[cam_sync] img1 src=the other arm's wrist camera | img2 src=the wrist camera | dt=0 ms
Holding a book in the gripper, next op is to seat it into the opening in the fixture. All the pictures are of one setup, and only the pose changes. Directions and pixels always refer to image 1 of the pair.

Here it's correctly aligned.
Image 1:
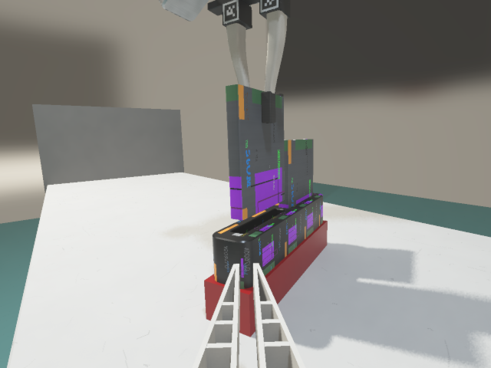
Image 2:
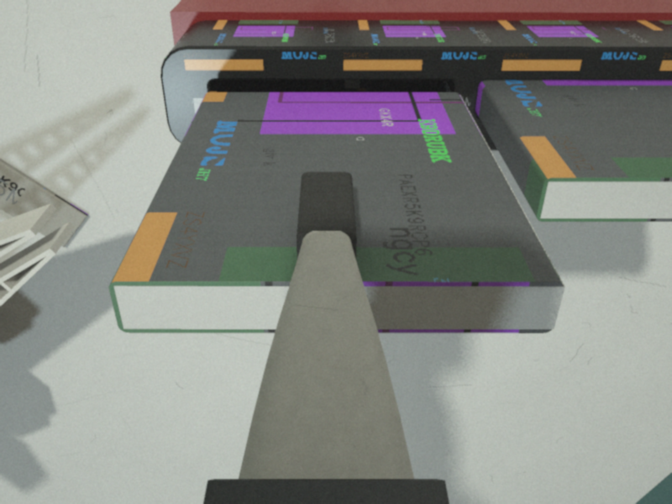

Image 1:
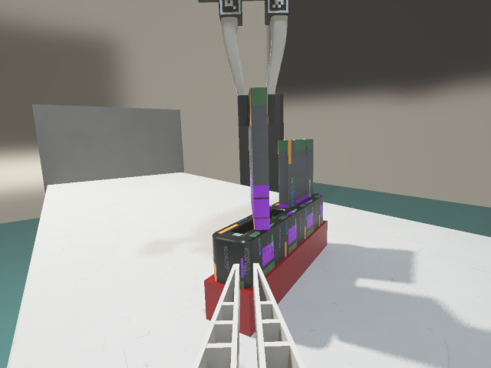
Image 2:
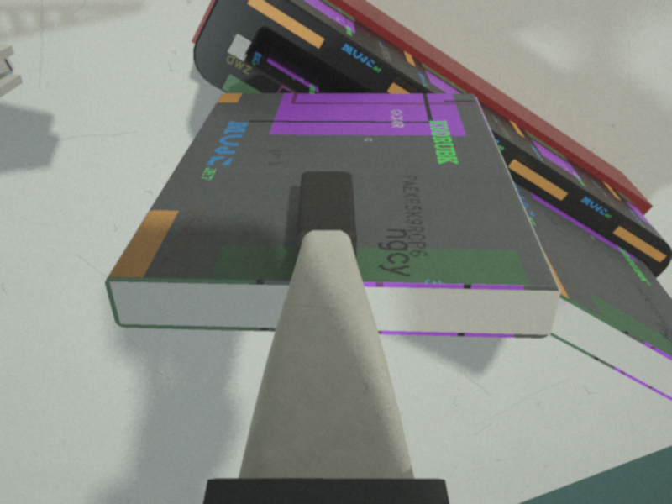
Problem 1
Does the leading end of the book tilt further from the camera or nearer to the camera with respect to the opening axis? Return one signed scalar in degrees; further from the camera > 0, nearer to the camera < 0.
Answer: 3
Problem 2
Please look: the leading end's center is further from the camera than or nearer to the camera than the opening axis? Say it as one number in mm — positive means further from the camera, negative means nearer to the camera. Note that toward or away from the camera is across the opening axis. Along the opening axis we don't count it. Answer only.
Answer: -5.3
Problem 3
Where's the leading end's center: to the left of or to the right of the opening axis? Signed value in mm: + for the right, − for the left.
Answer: -2.0
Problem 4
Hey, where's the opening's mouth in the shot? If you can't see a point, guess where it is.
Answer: x=261, y=219

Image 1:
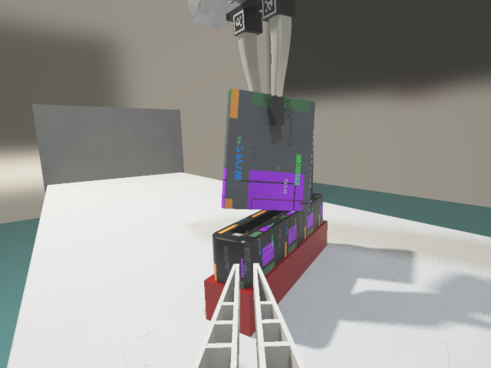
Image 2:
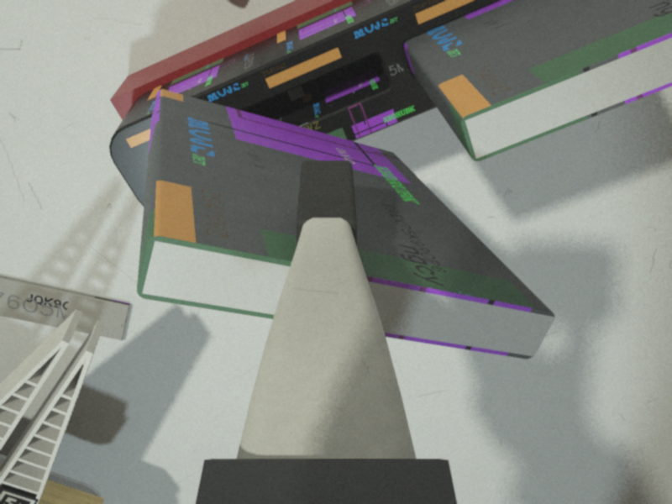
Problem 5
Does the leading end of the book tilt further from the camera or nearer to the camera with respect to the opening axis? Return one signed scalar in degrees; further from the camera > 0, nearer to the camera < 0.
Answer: -8
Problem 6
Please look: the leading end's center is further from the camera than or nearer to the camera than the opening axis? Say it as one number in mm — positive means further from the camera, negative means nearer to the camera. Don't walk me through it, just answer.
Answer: -1.2
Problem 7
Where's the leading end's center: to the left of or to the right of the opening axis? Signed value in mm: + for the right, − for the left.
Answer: 4.4
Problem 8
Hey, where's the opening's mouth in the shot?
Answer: x=261, y=219

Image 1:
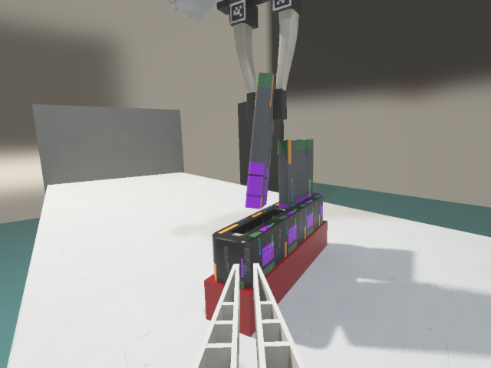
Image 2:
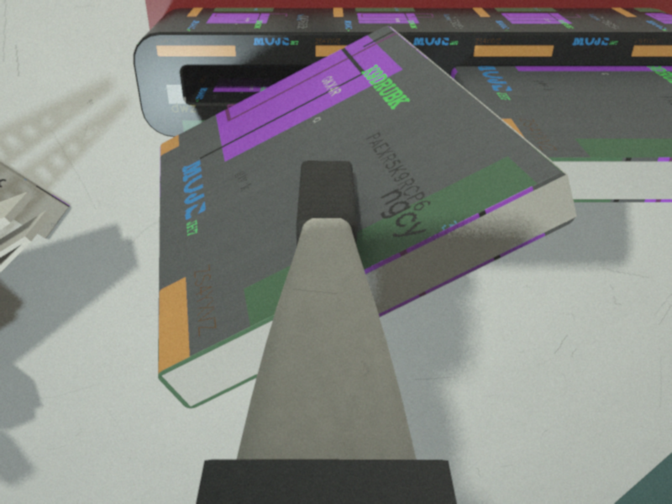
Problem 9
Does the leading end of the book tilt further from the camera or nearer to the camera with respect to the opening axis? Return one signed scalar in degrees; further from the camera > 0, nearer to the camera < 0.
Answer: -10
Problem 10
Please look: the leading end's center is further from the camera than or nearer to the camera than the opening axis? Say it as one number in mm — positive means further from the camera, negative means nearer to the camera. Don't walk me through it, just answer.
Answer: -6.5
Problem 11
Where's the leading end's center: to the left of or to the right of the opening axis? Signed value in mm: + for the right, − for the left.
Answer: -3.2
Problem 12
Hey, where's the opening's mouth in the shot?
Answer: x=261, y=219
